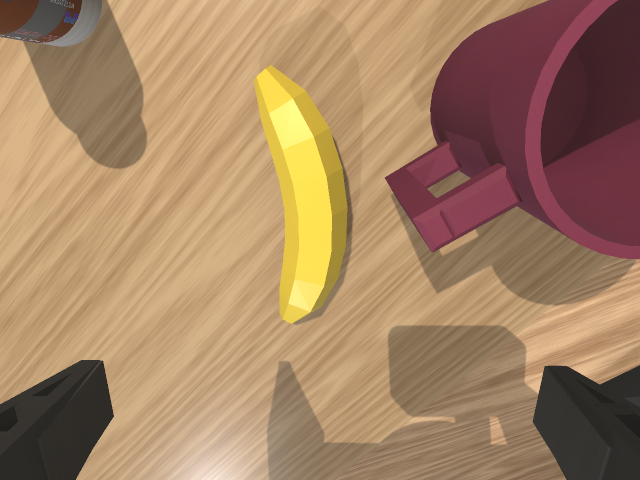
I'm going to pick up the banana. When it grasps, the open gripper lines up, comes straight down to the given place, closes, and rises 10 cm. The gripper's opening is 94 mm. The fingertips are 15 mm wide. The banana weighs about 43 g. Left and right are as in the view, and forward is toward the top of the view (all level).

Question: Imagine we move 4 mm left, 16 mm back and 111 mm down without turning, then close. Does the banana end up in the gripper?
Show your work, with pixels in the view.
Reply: Open fingertips: [217, 263] and [413, 265]
Their height above the table: 7 mm
Way in: clear.
The fingers overlap it by 17 mm from their tips.
Width at the pads: 28 mm
Once gripped, the pads press on it about 5° from head-on.
Weight: about 43 g
Center of mass: [306, 209], 29 mm horizontally from the middle of where it's gripped
The pads can hold that.
Answer: Yes.
